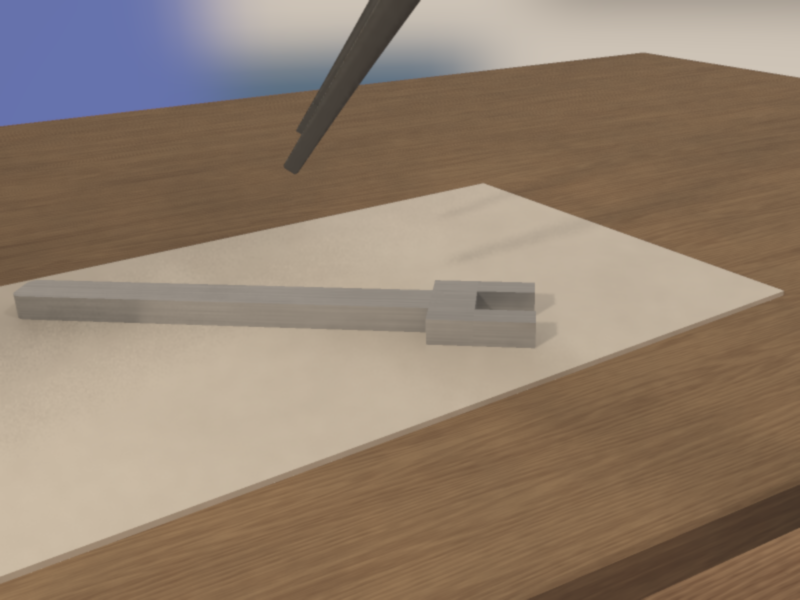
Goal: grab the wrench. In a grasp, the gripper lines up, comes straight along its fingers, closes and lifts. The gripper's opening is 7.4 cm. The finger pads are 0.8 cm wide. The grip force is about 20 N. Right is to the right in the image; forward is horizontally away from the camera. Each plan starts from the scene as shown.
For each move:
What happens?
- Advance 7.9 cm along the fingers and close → The fingers miss it, and close on air.
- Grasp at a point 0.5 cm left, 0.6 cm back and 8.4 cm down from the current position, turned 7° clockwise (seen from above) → It's held firmly, and lifts cleanly.
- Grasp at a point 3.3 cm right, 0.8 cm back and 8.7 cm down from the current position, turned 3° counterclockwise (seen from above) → It swings in the fingers, since they grip too far from its center of mass.
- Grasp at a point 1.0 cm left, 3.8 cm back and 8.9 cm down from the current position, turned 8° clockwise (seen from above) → A finger hits the wrench on the way in.
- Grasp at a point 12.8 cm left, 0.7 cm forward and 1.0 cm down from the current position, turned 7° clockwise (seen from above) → The fingers miss it, and close on air.
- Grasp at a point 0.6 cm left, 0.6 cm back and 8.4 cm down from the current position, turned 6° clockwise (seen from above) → It's held firmly, and lifts cleanly.
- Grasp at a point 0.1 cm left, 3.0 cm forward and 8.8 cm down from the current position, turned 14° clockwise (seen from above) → A finger hits the wrench on the way in.
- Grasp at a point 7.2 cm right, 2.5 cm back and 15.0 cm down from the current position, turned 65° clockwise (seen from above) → A finger hits the table on the way in.
